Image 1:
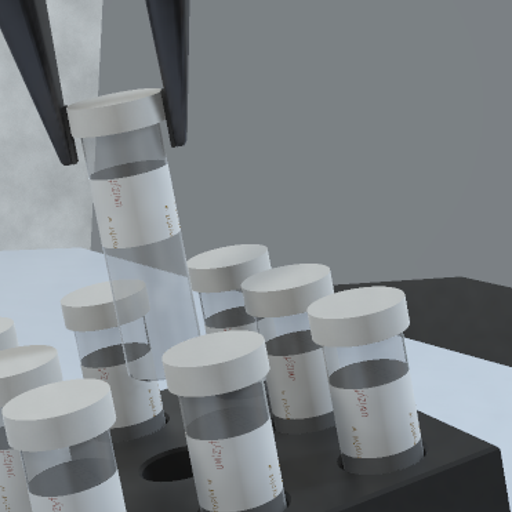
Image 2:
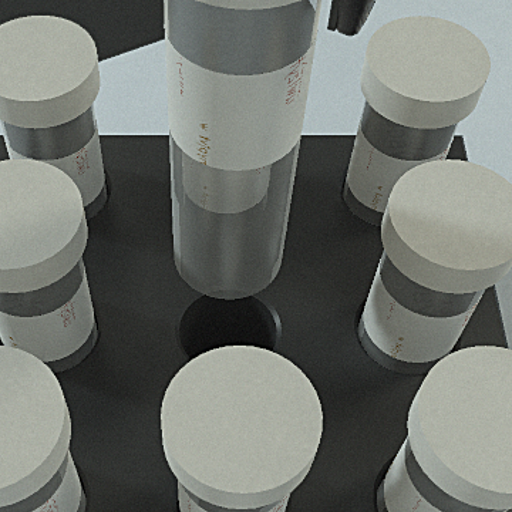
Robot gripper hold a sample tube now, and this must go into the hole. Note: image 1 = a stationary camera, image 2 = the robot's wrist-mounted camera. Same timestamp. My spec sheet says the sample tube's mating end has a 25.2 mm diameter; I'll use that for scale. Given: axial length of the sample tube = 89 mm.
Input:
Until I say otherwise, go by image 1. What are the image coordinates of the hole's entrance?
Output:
(181,462)
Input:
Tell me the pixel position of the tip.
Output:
(167,368)
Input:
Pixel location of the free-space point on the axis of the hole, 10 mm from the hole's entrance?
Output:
(175,433)
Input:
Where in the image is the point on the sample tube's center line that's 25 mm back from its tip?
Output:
(152,293)
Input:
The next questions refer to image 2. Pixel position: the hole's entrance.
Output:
(228,328)
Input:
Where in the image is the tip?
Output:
(227,256)
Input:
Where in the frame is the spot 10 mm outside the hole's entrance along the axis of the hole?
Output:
(229,309)
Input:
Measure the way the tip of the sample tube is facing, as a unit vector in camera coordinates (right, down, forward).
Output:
[0.00, 0.49, 0.87]
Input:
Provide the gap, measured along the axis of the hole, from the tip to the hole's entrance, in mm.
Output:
32.2
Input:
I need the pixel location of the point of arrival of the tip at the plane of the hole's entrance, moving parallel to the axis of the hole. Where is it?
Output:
(223,326)
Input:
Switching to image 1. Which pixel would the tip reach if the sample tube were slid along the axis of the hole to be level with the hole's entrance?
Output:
(185,462)
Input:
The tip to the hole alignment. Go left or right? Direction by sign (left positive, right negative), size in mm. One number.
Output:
+1.3
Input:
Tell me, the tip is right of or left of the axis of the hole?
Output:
right
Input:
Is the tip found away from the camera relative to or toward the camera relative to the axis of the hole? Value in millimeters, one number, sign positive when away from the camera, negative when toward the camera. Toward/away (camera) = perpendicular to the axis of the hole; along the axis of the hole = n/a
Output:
-0.2
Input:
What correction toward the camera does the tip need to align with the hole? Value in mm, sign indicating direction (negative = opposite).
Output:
-0.2
